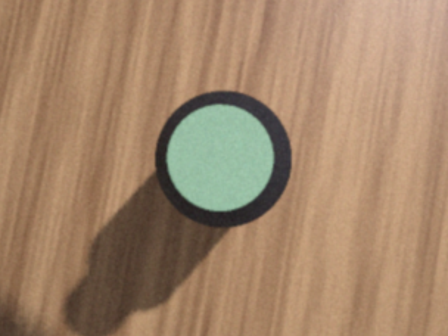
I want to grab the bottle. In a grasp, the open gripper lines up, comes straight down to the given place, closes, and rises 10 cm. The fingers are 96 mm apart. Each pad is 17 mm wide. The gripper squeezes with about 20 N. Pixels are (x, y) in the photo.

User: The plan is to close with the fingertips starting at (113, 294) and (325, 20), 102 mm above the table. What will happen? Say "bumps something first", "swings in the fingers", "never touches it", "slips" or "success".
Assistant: success
